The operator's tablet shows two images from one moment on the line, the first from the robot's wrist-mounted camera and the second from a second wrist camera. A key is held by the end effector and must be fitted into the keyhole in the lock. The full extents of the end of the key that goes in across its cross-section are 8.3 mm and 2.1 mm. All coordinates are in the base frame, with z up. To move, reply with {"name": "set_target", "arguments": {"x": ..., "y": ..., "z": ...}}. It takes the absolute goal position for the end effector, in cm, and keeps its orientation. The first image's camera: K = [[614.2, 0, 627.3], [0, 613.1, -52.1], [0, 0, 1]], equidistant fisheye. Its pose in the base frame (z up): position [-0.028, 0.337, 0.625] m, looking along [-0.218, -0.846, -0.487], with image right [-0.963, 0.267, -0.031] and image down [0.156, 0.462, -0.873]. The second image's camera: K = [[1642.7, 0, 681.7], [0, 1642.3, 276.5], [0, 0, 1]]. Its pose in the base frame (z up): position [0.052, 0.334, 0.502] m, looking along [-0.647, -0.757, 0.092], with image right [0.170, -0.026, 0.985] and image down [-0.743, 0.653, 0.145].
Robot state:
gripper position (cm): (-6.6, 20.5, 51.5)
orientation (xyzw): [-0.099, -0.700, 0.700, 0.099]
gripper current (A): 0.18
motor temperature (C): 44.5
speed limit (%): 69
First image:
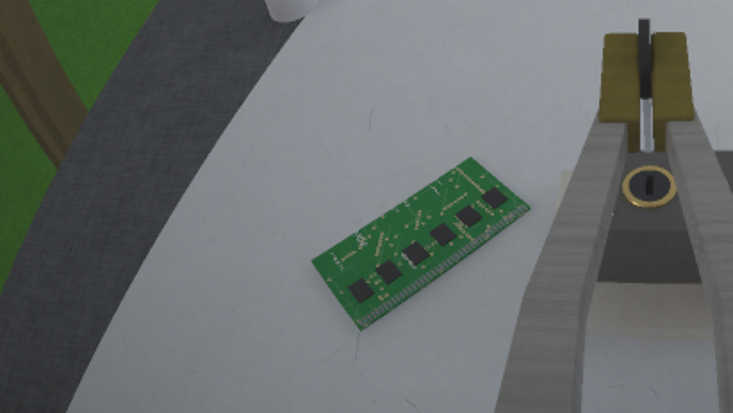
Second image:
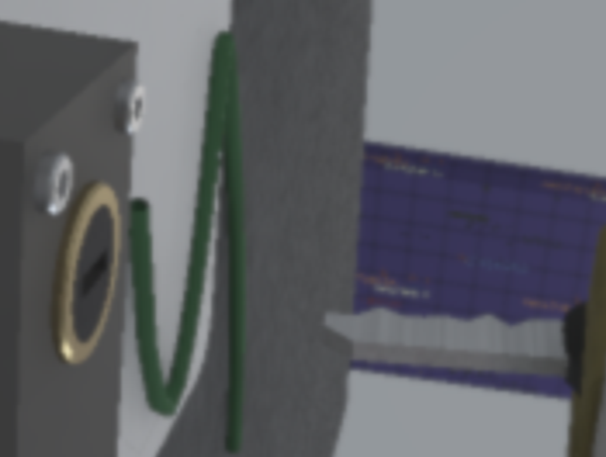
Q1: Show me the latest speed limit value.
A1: 69%
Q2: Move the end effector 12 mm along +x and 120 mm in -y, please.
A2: {"name": "set_target", "arguments": {"x": -5.4, "y": 8.5, "z": 51.5}}
